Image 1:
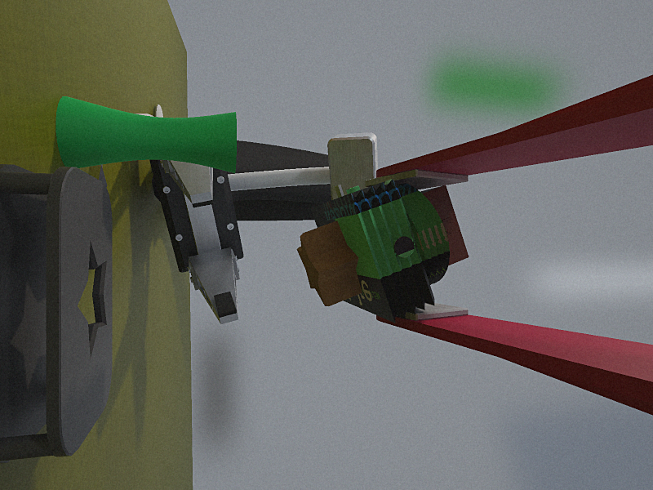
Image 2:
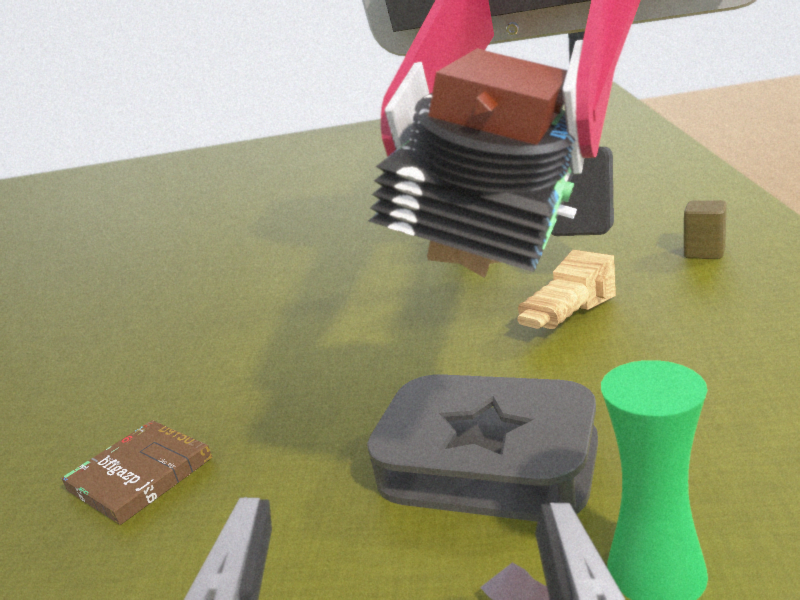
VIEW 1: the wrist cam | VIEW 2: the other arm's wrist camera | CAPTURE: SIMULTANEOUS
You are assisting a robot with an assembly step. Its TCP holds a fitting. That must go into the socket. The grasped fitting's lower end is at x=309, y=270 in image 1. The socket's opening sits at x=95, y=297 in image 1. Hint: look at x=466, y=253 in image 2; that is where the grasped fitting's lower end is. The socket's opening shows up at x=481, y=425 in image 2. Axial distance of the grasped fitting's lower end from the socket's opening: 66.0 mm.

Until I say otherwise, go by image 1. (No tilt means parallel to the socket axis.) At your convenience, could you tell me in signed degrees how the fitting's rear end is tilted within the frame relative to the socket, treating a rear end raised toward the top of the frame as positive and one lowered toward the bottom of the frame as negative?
+20°

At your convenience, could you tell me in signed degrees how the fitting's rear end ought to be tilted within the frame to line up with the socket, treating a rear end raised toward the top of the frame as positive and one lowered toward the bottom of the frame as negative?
-20°

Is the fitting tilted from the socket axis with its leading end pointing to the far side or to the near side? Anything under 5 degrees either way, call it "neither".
neither

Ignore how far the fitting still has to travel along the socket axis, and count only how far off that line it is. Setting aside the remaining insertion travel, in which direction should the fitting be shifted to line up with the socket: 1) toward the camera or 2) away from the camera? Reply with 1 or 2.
1

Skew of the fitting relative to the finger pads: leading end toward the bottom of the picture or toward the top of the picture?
down
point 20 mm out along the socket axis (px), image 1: x=168, y=295
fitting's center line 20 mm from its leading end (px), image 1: x=360, y=251
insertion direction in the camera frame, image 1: [-0.97, 0.00, -0.25]
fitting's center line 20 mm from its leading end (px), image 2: x=482, y=186
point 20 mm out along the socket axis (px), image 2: x=473, y=374
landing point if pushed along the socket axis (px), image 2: x=493, y=445
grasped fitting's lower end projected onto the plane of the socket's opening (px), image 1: x=103, y=273

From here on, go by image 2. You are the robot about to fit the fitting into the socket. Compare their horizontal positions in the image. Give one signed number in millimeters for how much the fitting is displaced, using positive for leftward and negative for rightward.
-3.1 mm
